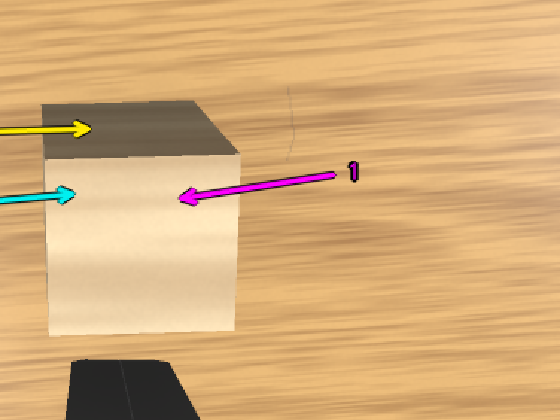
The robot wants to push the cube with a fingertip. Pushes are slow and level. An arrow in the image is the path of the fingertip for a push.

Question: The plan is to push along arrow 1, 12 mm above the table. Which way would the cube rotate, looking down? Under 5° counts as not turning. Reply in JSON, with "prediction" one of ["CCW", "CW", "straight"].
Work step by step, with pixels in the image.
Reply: The push goes from [332, 175] to [182, 198].
In the image, it goes mostly left.
The center of mass is at [128, 206].
The push's line passes through the center of mass.
Pushing left, through the center of mass, slides it with almost no turn.
Answer: {"prediction": "straight"}
